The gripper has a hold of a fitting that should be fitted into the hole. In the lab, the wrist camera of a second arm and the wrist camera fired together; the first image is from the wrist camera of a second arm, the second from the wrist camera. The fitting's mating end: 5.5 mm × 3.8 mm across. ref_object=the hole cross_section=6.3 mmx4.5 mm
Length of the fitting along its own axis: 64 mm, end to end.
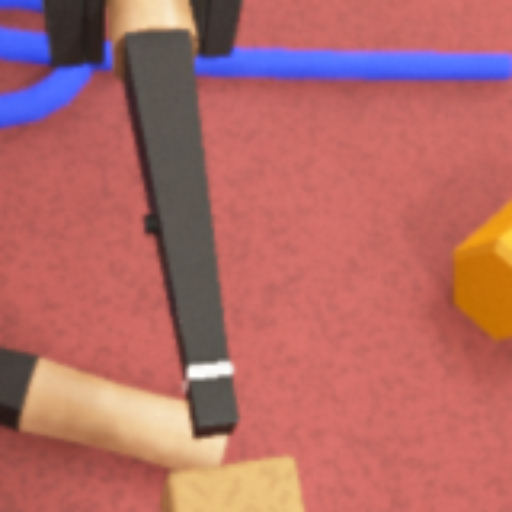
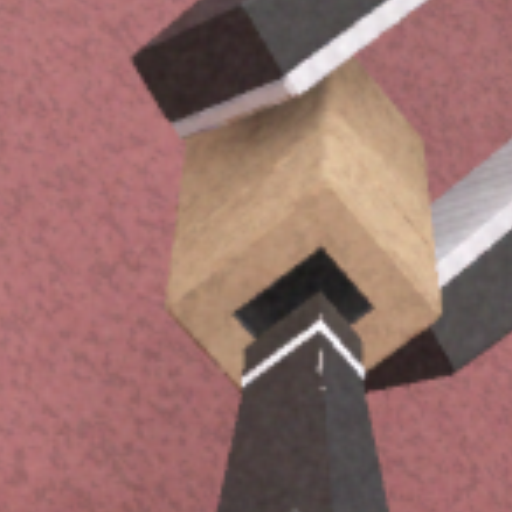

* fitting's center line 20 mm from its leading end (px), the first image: (182, 223)
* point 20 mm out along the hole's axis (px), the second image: (301, 469)
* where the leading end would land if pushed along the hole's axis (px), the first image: (223, 477)
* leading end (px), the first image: (215, 431)
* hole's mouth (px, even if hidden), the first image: (223, 477)
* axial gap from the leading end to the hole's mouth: 4.3 mm
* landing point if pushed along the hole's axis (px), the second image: (303, 311)
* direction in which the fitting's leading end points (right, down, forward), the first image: [0.17, 0.97, -0.19]
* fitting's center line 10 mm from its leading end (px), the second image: (302, 419)
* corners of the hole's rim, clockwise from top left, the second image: (236, 314), (321, 250), (370, 307), (286, 369)
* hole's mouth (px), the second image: (303, 311)
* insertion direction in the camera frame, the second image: [0.01, -0.54, 0.84]
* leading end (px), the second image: (302, 341)
